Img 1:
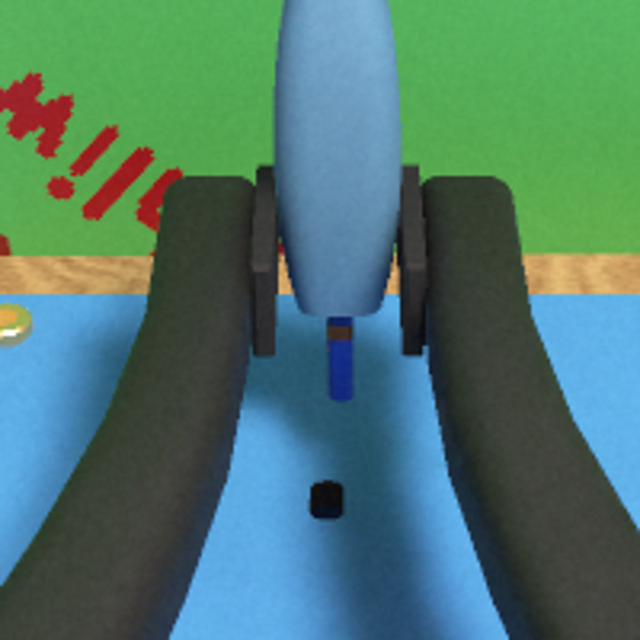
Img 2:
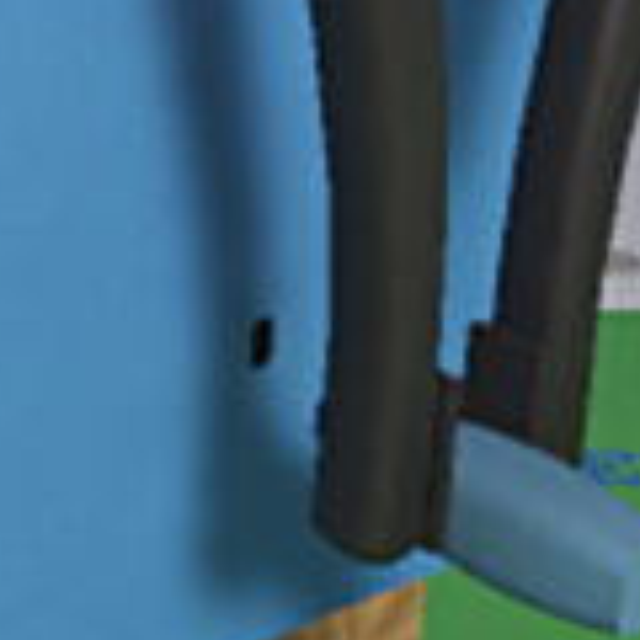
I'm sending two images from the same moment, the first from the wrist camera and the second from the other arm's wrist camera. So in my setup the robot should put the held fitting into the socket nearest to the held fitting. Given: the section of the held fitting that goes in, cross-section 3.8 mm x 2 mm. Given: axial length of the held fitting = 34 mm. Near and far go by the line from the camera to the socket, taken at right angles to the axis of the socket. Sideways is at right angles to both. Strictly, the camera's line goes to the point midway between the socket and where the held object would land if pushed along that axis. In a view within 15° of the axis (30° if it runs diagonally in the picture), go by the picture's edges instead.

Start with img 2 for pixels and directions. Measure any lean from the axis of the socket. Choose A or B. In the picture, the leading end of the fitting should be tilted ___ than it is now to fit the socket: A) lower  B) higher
A
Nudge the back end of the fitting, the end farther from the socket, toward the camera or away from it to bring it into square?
Toward the camera
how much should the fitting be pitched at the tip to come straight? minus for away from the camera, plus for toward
-3°
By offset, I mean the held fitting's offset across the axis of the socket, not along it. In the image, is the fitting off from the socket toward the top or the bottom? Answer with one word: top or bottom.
bottom
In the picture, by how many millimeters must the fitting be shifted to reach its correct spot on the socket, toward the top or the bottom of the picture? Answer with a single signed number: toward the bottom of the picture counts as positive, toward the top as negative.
-4 mm
